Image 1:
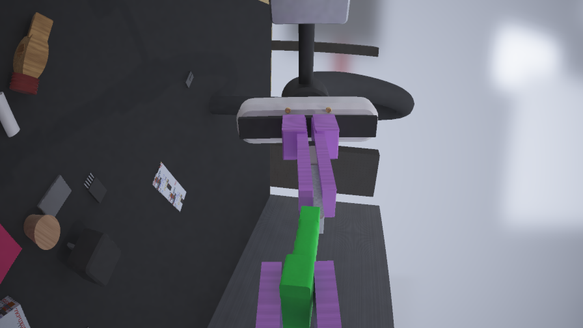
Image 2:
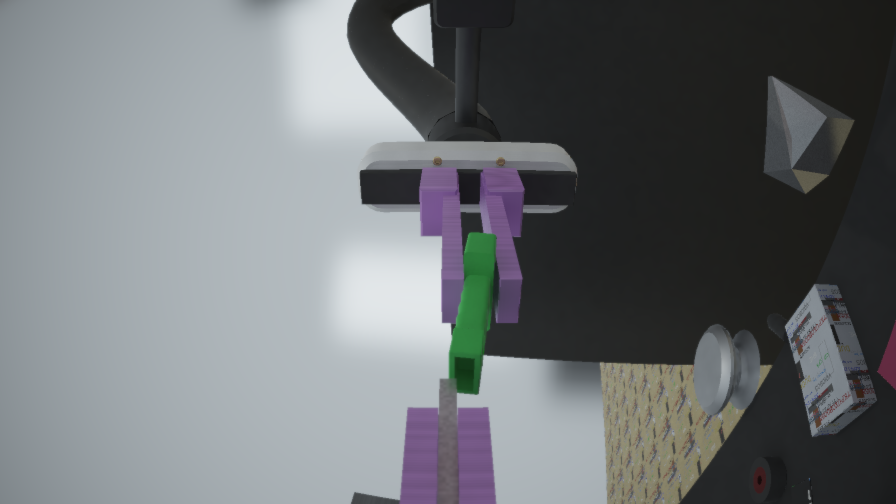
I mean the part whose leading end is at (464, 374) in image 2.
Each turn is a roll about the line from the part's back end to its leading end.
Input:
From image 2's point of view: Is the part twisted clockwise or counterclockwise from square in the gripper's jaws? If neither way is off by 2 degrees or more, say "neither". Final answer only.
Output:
neither
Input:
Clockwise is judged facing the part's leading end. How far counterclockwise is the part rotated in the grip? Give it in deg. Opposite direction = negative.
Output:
0
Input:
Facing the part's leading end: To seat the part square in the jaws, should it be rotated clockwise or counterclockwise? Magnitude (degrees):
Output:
0 degrees
